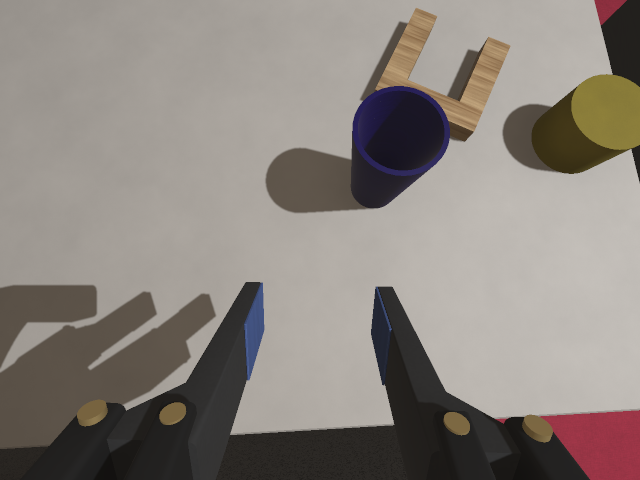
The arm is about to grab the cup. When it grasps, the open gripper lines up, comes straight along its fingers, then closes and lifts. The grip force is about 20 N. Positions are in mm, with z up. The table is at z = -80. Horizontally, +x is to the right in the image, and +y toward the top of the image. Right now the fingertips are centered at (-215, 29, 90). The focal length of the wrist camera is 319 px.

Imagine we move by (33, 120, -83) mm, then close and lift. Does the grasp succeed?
Yes.
